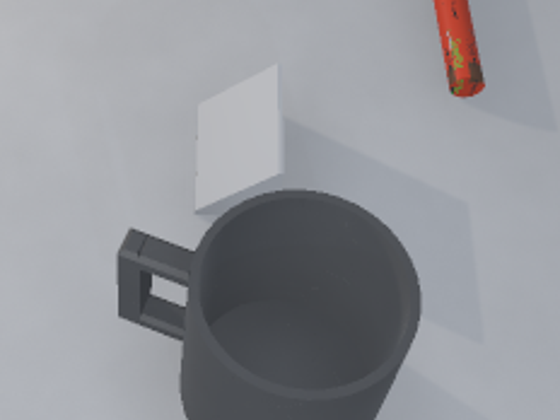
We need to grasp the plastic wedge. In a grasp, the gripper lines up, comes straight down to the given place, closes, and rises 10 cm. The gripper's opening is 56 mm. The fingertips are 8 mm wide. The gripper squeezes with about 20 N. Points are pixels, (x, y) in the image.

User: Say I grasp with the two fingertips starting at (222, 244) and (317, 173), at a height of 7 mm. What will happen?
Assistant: It slips out as the fingers close.
